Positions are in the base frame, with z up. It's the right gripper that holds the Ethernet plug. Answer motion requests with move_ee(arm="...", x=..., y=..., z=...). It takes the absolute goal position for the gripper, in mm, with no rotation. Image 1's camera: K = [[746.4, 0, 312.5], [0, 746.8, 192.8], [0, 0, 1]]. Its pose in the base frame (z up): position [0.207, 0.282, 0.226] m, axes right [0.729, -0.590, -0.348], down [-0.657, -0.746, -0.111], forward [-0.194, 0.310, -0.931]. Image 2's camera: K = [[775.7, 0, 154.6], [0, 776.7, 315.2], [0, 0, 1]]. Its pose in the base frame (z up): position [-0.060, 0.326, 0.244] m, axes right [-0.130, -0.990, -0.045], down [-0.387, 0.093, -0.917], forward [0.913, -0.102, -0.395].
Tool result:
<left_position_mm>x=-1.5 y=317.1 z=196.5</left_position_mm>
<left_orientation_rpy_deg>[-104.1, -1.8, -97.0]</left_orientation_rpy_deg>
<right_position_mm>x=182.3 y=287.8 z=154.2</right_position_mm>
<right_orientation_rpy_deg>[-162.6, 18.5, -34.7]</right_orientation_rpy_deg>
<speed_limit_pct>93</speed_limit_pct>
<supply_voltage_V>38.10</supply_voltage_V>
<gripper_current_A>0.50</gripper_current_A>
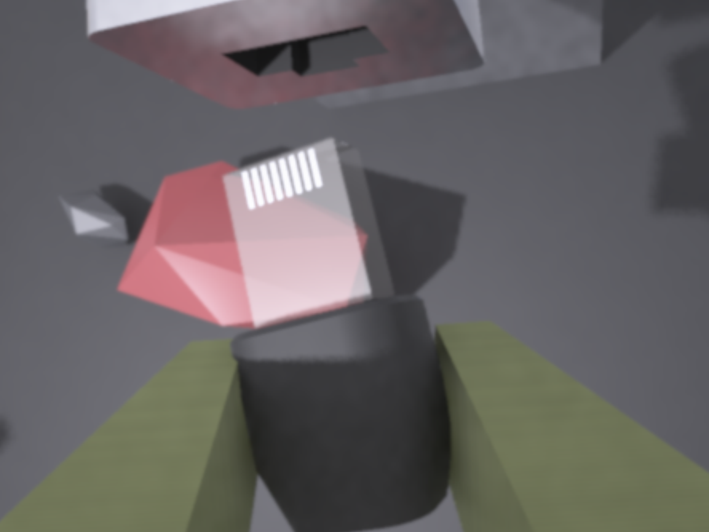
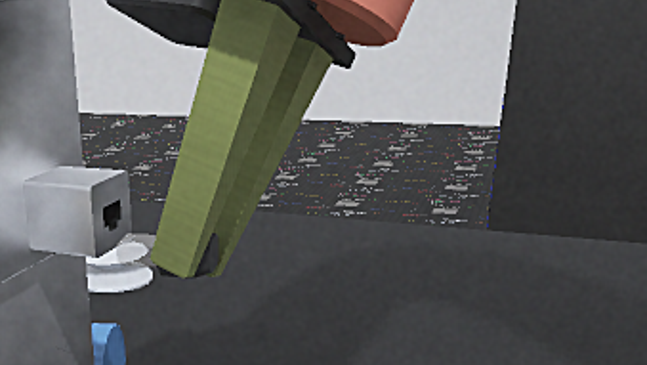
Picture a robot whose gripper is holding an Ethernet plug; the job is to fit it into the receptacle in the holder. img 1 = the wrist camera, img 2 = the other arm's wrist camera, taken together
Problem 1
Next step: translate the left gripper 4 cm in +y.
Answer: move_ee(arm="left", x=-1.5, y=357.1, z=196.5)
